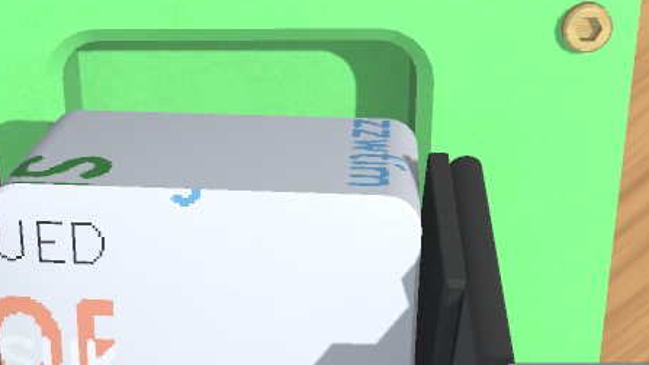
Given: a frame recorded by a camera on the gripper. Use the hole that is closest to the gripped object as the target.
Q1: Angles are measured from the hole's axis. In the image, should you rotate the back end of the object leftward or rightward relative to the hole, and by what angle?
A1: Rightward, 4°
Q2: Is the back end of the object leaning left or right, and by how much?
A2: Left, 4°
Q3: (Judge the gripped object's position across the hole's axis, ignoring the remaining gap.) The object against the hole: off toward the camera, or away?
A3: away
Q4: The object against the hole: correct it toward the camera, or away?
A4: toward the camera
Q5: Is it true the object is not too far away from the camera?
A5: No
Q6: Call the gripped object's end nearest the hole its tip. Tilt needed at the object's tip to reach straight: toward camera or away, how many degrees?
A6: Toward, 2°
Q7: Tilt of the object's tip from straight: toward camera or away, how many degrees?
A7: Away, 2°
